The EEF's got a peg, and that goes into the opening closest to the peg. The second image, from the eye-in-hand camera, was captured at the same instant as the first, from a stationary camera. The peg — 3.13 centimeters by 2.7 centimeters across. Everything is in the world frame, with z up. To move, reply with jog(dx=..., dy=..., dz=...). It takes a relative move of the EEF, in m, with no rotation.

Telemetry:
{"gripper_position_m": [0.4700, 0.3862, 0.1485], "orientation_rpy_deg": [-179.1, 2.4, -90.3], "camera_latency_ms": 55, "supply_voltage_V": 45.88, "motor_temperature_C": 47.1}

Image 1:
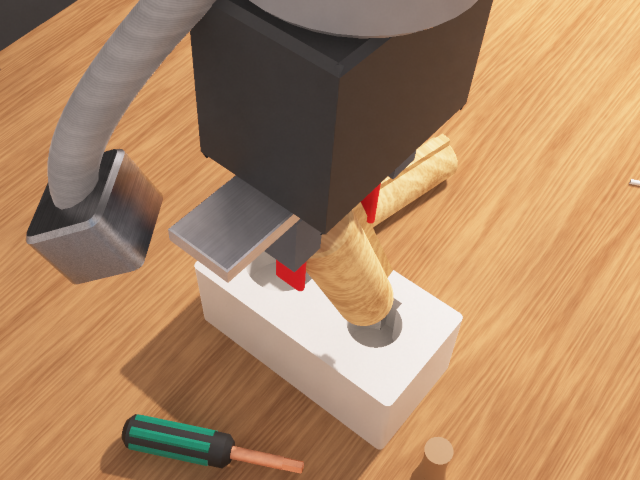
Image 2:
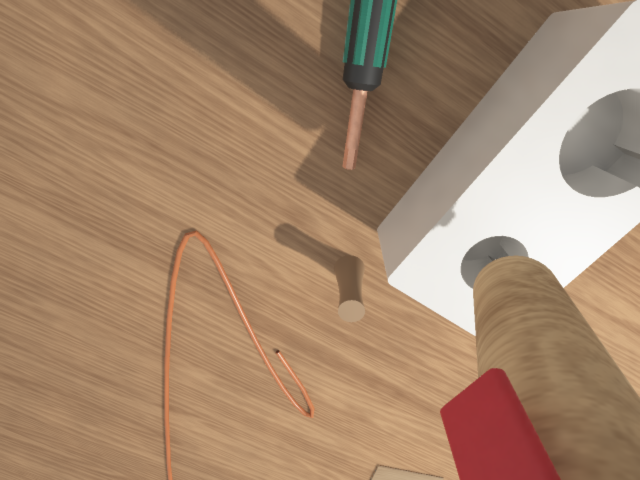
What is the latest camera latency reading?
55 ms
